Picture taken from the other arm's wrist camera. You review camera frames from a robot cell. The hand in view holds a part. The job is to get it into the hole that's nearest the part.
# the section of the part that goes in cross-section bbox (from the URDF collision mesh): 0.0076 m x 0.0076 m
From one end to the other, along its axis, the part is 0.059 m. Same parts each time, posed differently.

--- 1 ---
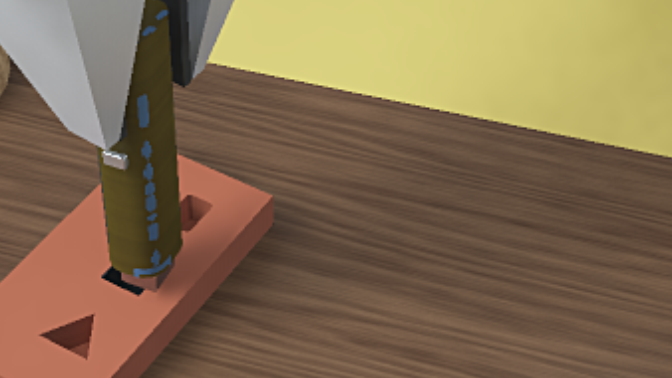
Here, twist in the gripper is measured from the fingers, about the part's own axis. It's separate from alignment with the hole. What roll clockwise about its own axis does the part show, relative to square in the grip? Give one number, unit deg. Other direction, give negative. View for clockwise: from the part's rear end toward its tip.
-12
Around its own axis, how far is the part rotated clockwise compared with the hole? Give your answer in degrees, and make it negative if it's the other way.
-8
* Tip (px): [148, 277]
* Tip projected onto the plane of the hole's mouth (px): [149, 281]
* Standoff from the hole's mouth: 1.1 mm

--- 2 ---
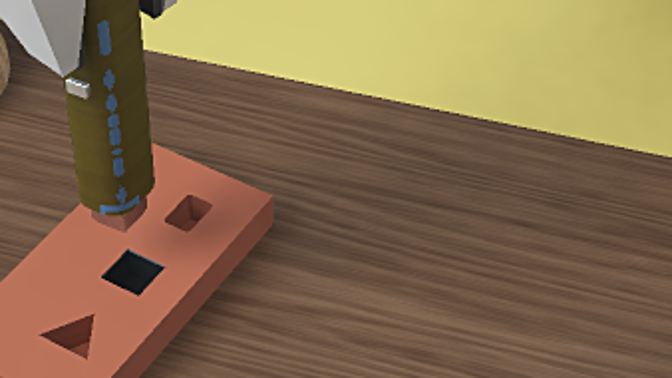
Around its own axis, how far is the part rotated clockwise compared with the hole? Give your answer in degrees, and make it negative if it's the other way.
-2
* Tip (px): [120, 218]
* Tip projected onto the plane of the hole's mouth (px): [124, 255]
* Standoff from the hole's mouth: 10.1 mm

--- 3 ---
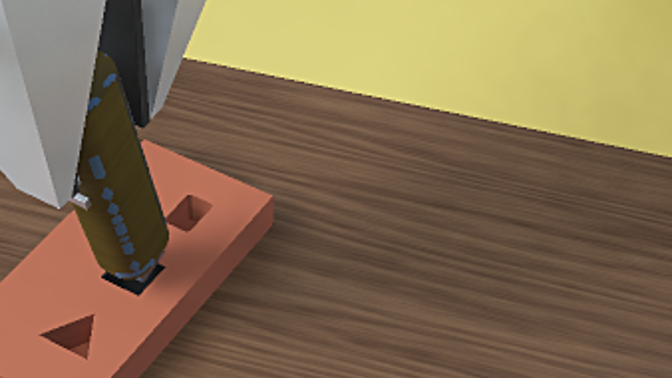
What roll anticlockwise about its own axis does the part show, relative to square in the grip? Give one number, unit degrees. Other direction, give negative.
0
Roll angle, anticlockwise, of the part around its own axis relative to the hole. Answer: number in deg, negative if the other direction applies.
0
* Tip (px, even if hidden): [139, 262]
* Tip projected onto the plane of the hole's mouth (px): [140, 271]
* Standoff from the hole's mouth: 2.6 mm
